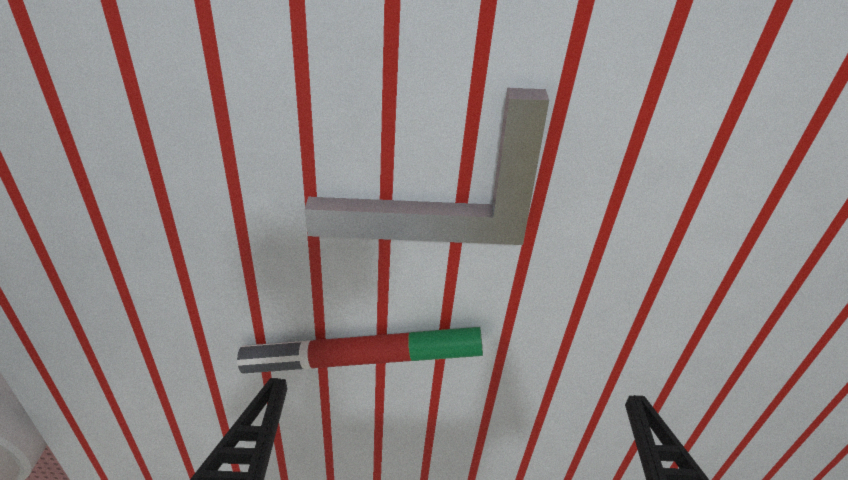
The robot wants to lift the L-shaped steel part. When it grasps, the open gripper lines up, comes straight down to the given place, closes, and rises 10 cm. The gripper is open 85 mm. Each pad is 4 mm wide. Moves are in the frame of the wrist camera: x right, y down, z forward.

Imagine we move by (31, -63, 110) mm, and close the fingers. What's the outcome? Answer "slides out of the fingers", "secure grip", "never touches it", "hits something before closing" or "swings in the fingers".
secure grip

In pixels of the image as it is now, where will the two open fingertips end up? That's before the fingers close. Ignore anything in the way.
(417, 179) and (608, 188)
